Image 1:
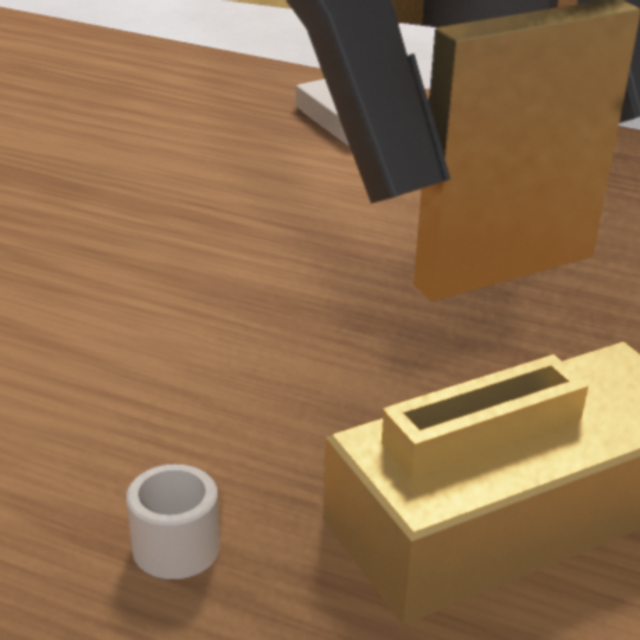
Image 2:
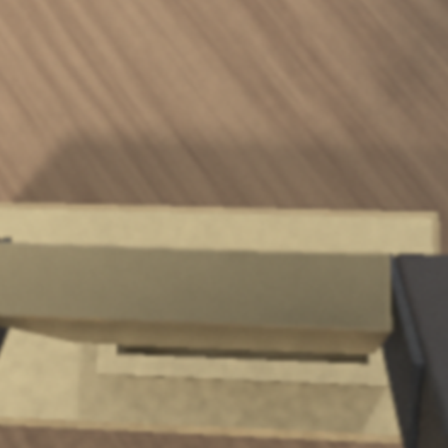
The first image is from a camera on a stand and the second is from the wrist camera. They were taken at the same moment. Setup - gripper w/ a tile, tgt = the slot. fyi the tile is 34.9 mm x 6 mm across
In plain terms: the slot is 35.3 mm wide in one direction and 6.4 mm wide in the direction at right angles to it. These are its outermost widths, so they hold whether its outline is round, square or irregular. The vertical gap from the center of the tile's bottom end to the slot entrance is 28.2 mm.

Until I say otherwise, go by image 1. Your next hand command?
It's lined up and straight, so guide it straight in.
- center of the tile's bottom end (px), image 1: (505,271)
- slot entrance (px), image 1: (488,396)
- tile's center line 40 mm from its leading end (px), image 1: (535,51)
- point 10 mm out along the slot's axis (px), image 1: (494,354)
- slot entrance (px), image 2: (241,335)
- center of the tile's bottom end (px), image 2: (223,321)
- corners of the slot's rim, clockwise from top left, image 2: (118,308), (368,316), (369,364), (115,354)
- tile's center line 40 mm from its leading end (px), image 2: (178,290)
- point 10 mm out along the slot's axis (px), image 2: (235,331)
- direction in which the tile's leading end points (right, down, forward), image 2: [0.12, 0.35, 0.93]
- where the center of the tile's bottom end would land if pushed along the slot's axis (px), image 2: (242,336)
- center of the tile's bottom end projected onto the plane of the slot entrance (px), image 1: (487,396)
